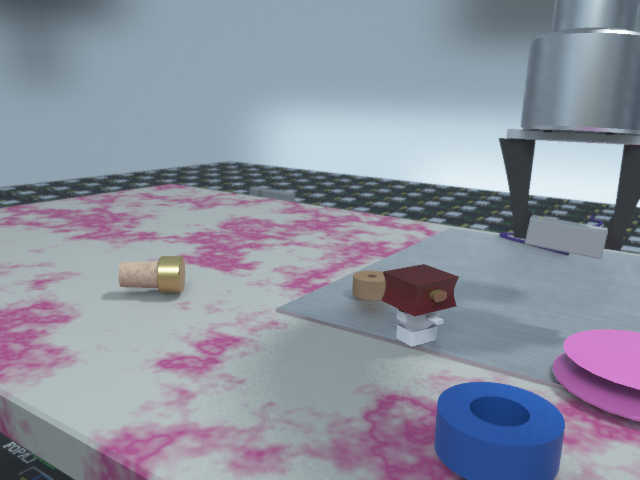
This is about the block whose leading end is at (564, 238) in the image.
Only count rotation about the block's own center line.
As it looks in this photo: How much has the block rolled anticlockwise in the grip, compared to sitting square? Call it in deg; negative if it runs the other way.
-5

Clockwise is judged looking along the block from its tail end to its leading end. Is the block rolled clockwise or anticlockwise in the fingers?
Anticlockwise

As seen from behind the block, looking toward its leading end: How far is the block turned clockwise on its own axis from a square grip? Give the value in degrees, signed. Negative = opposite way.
-5
